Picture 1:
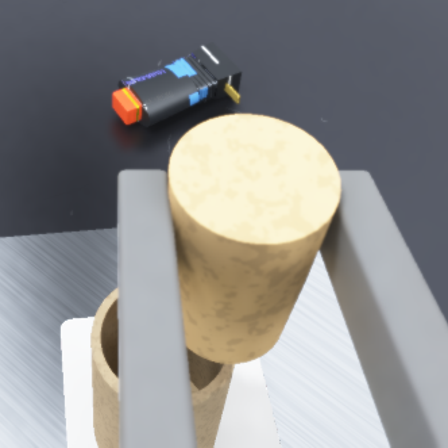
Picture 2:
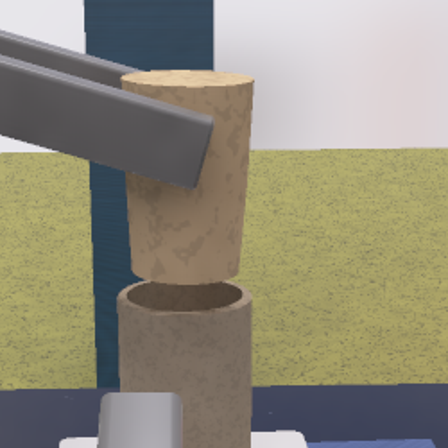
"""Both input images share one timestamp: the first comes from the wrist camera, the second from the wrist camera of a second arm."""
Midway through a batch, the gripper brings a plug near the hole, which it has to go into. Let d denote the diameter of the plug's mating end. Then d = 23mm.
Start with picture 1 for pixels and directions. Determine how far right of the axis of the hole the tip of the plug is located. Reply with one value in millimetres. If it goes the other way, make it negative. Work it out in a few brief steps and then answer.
Tip at (226, 310), hole at (164, 336)
Gap along the axis ≈ 8.0 mm
Pushed straight in, it lands at (221, 332)
Its miss has a component of 55.4 px right
Scale that way ≈ 5.47 px/mm
Offset = 55.4 / 5.47 = 10.1 mm
Answer: 10.1
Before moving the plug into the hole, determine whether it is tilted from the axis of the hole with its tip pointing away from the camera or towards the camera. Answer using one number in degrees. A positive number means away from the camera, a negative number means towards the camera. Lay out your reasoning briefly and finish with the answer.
Tip at (226, 310)
30 mm back along its center line: (248, 202)
If it were straight, that would be at (248, 206)
The difference has a component of 3.4 px away from the camera
At about 5.28 px/mm, that's 3.4 / 5.28 = 0.6 mm
Its top leans asin(0.6 / 30) = 1° that way, so its tip points towards the camera
Answer: -1
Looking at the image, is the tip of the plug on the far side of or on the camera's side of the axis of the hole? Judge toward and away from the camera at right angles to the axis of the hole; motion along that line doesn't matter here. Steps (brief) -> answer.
Picture 1: tip at (226, 310), hole at (164, 336)
Picture 2: tip at (185, 269), hole at (184, 294)
Let g be the gap along the axis, d the offset away from picture 1's camera, and s the offset to the right in picture 1
s ≈ 10.1 mm
In picture 1 it looks 5.8 mm out along the axis: 0.47 g + 0.88 d - 0.06 s = 5.8
In picture 2 it looks 4.7 mm out along the axis: 0.96 g - 0.08 d - 0.28 s = 4.7
Solving: g = 8.1 mm, d = 3.0 mm
Answer: far side
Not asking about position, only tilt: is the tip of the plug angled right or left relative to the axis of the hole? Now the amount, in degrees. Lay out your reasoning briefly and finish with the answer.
Tip at (226, 310)
30 mm back along its center line: (248, 202)
If it were straight, that would be at (248, 206)
The difference has a component of 1.1 px left
At about 6.81 px/mm, that's 1.1 / 6.81 = 0.2 mm
Its top leans asin(0.2 / 30) = 0° that way
Answer: 0°
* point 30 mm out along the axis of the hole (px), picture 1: (174, 241)
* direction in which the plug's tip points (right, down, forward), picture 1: [-0.02, 0.71, 0.71]
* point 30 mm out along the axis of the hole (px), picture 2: (183, 146)
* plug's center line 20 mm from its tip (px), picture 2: (186, 167)
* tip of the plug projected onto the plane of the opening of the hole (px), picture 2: (186, 309)
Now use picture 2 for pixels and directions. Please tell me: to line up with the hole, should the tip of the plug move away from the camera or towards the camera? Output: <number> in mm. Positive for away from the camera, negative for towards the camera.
10.6
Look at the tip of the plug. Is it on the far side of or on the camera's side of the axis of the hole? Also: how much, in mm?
10.6 mm to the camera's side
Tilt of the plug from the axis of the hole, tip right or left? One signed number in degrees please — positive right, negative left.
-1
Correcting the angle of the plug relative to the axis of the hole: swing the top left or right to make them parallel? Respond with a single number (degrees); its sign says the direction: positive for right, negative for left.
-1
